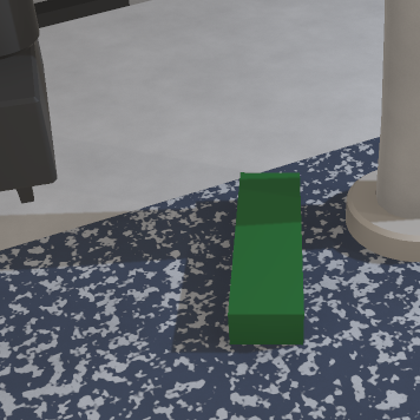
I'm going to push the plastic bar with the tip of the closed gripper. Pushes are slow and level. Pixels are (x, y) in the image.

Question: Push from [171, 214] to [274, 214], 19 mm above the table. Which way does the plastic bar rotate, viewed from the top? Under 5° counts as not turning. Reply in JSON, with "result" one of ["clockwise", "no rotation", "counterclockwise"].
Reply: {"result": "clockwise"}

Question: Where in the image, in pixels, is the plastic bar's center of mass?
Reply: [268, 249]

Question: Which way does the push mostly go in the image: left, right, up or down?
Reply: right
